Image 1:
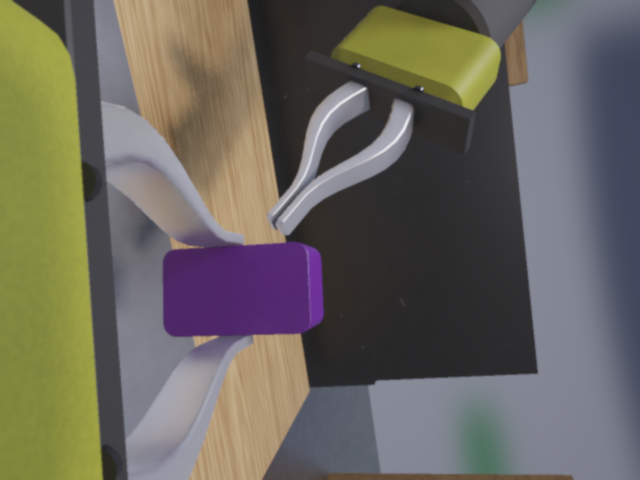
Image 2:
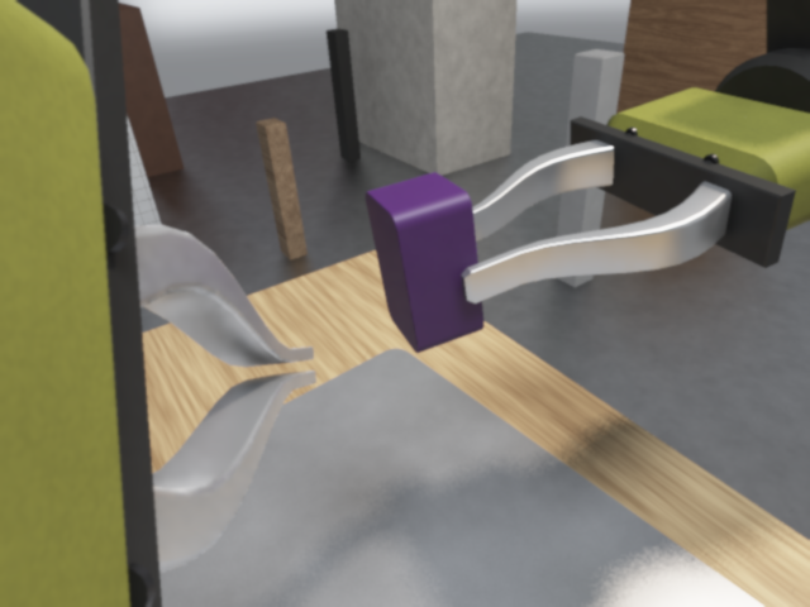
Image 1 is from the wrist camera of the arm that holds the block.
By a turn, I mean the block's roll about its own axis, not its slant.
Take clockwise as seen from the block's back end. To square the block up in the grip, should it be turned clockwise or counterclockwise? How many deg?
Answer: 3° counterclockwise
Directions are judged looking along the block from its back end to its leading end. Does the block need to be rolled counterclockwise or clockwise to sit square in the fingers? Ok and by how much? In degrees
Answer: 3° counterclockwise
